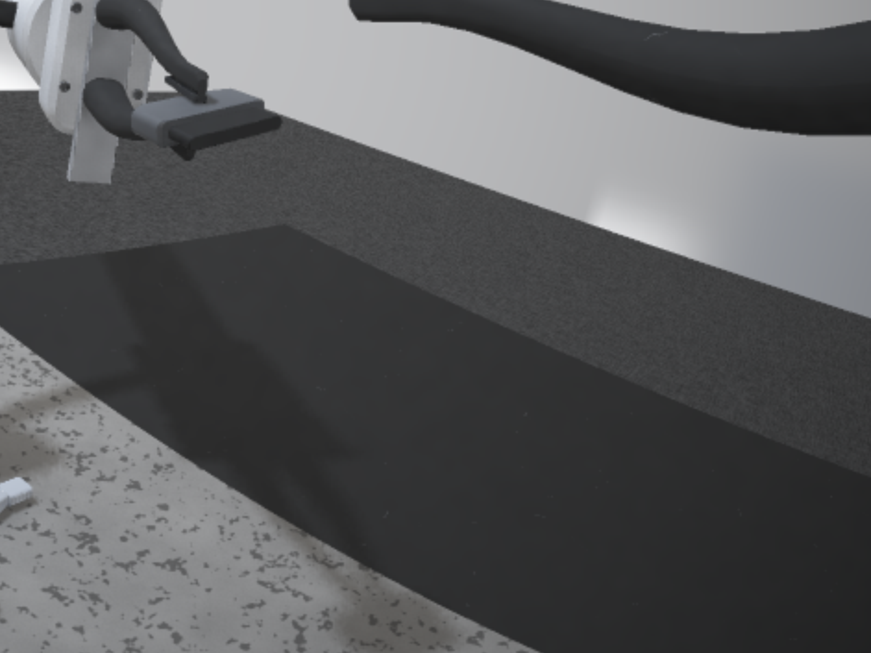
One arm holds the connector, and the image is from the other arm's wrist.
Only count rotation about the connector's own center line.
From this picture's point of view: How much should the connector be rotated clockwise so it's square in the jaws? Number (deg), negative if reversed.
13
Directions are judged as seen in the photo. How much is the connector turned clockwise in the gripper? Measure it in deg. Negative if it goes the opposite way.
-13
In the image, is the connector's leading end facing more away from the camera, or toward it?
Toward
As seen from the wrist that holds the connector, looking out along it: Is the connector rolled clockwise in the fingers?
Yes
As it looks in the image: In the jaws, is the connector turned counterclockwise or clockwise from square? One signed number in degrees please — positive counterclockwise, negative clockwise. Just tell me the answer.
13
